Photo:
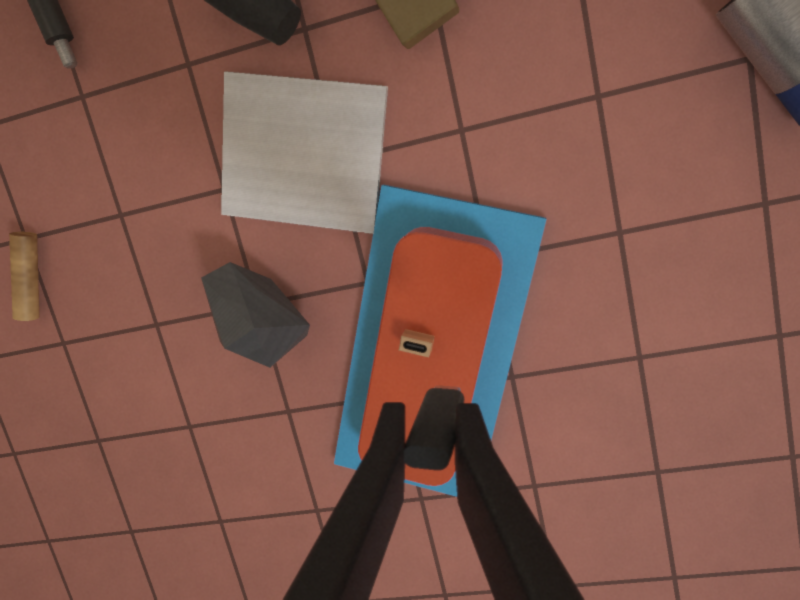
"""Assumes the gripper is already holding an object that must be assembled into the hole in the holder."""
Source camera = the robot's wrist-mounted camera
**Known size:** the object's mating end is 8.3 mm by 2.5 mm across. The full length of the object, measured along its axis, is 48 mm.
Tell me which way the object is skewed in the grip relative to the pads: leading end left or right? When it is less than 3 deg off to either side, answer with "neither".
Right
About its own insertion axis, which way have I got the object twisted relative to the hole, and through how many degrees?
Counterclockwise, through 10 degrees.
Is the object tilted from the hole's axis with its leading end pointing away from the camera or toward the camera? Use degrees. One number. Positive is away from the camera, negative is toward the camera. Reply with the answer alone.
2
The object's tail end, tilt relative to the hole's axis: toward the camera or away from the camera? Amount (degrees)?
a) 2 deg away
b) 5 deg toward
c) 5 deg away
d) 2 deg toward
d
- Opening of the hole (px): (414, 346)
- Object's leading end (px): (447, 389)
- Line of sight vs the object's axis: 20 deg
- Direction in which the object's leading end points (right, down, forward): [0.18, -0.20, 0.96]
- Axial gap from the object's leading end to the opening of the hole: 37 mm
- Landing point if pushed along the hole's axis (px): (458, 351)
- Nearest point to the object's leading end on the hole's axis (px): (396, 383)
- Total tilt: 3 deg
